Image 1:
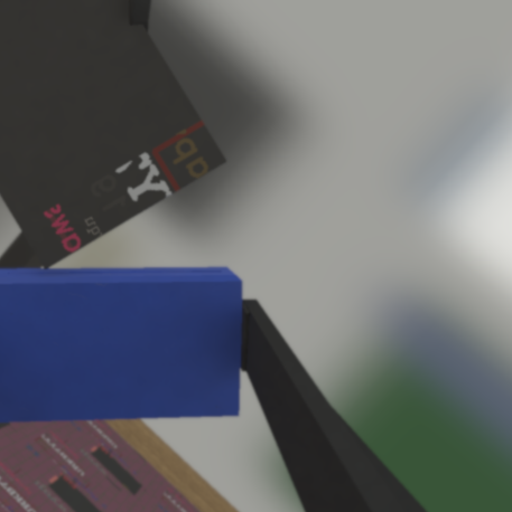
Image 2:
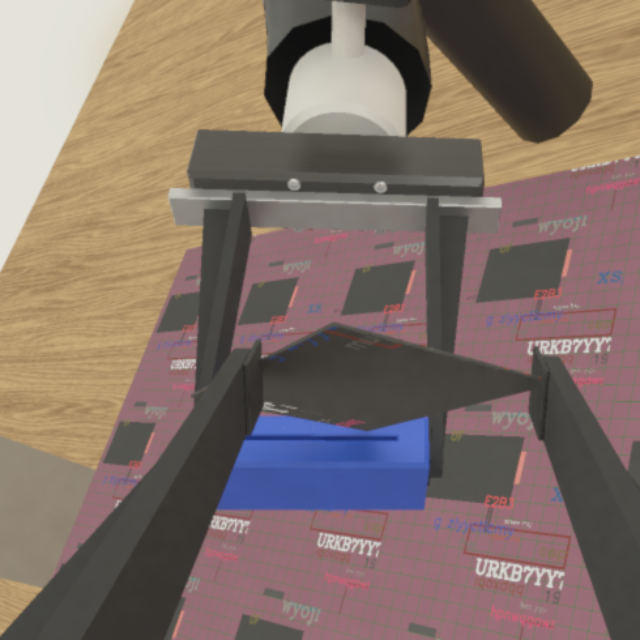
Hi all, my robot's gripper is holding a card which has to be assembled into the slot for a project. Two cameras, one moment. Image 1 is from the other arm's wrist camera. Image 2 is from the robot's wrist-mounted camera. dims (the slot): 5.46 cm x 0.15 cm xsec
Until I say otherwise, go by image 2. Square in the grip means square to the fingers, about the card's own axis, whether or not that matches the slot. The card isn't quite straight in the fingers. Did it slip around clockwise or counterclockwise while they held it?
It slipped around clockwise, 5 degrees.
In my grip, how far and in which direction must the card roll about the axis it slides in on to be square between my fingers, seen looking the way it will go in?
5° counterclockwise
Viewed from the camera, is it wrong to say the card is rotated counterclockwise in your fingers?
Yes
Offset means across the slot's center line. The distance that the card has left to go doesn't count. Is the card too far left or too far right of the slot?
left
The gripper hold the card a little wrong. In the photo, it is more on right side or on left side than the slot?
Left side
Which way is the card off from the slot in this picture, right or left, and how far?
Left, 4.8 mm
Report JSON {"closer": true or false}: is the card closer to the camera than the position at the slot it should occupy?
{"closer": false}
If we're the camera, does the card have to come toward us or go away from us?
toward us
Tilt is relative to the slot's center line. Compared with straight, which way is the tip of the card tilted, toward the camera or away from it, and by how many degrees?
Away from the camera, 24°
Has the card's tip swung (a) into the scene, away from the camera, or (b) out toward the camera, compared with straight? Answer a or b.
a
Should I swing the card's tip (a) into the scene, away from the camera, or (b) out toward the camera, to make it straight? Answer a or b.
b
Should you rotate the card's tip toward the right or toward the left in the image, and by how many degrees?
Toward the right, 25°
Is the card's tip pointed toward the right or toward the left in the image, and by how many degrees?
Toward the left, 25°
